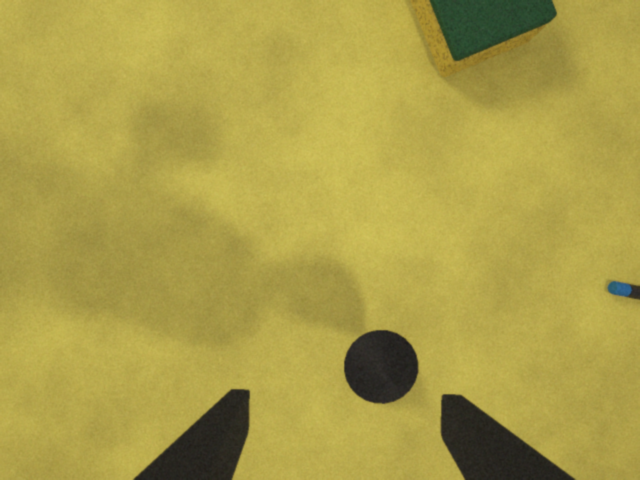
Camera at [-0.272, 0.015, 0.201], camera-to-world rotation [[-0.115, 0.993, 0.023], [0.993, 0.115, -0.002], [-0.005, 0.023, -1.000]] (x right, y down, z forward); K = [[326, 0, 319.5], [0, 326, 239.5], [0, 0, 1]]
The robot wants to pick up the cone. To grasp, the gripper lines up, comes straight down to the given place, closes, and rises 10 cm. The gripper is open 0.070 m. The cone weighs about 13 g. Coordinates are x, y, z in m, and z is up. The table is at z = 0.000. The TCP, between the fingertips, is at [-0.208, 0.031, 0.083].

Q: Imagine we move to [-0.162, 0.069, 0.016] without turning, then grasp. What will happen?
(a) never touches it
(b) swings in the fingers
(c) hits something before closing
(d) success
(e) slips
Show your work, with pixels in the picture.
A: Open fingertips: [331, 433] and [454, 436]
Their height above the table: 0.016 m
Way in: clear.
Between the pads: nothing. They close 0.015 m to the side of it.
Answer: a

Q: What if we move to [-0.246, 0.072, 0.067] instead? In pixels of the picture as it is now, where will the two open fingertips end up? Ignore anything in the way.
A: [366, 309] and [537, 313]

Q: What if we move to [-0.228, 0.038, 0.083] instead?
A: [274, 358] and [466, 362]

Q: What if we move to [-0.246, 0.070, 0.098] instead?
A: [374, 331] and [596, 336]

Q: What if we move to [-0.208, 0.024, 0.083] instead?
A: [231, 407] and [422, 411]
